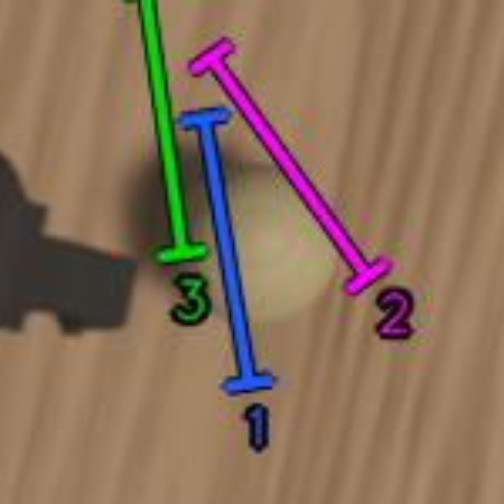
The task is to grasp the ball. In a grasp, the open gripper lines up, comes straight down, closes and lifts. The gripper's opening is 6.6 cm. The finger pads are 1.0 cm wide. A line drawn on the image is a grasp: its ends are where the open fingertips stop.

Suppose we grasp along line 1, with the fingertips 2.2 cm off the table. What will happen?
It's held firmly, and lifts cleanly.
